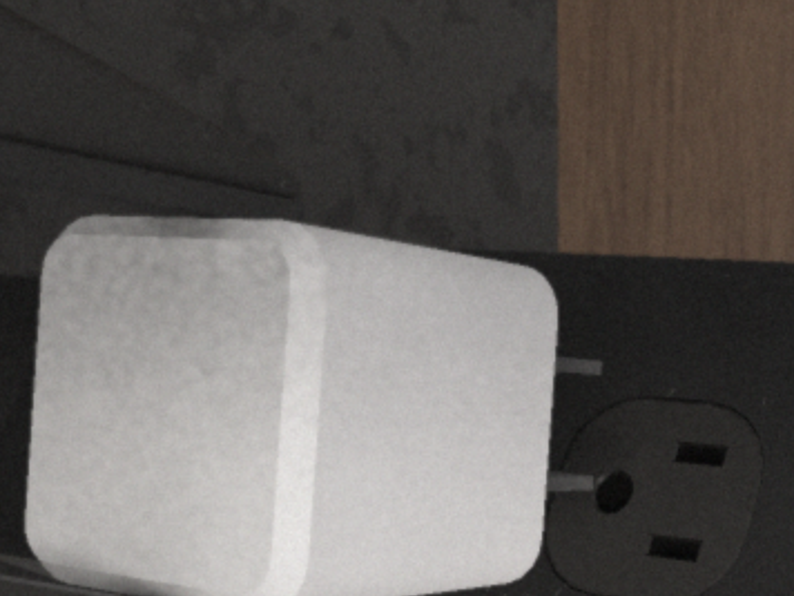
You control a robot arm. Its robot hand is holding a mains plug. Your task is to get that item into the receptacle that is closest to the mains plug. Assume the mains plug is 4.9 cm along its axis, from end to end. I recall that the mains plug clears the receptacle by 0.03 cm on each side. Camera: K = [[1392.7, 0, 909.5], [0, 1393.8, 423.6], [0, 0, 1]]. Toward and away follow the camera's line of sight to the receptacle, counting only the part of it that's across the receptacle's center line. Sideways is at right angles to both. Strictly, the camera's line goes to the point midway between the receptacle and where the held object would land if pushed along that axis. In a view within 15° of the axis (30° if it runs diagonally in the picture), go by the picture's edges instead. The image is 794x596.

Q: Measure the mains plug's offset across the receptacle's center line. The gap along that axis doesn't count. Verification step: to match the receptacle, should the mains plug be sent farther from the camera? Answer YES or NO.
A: NO

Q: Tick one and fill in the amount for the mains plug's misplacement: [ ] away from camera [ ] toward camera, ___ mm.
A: Away from camera, 1.2 mm

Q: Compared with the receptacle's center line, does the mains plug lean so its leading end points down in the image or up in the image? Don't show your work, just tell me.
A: Up

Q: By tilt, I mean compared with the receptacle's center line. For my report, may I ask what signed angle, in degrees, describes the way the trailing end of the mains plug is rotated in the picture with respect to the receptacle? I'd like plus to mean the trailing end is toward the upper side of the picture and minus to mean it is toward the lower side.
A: -20°

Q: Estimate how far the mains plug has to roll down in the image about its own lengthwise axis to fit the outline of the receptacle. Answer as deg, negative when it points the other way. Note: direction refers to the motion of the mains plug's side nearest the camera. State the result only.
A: 0

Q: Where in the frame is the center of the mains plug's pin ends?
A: (538, 419)

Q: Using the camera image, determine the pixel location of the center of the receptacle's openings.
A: (651, 496)

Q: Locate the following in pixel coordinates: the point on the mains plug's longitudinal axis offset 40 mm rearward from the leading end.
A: (246, 411)

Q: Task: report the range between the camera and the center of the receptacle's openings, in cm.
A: 18.2 cm

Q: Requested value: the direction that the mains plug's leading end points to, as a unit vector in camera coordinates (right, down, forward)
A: [0.38, 0.02, 0.92]

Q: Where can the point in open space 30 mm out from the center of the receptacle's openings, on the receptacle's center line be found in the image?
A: (522, 402)

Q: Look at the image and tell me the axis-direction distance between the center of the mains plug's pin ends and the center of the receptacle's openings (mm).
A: 24.9 mm

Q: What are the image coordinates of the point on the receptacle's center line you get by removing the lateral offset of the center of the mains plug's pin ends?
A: (547, 421)

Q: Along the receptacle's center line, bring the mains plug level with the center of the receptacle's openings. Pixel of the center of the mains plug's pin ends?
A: (642, 495)
